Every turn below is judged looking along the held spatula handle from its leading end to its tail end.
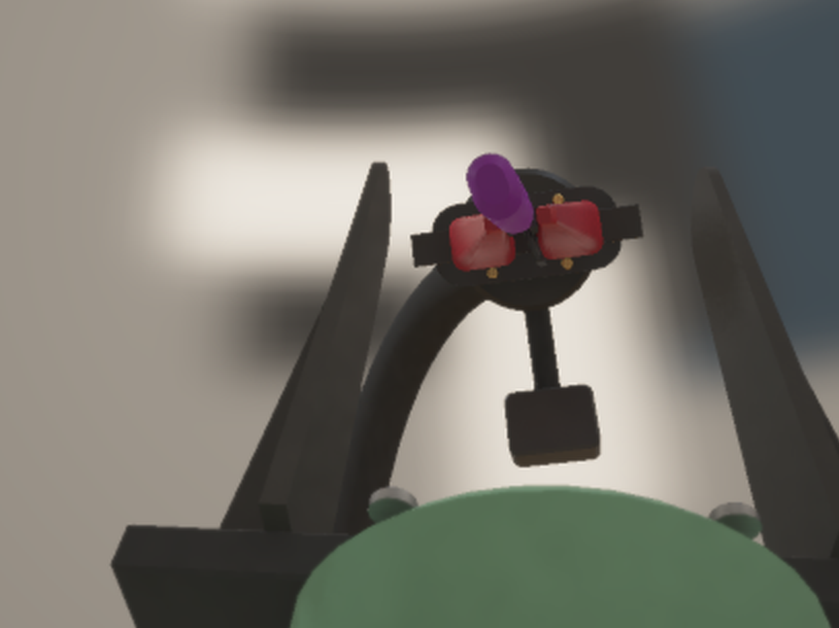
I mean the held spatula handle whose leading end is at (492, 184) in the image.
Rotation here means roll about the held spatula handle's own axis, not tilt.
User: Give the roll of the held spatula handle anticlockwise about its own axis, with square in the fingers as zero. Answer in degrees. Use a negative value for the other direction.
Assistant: 15
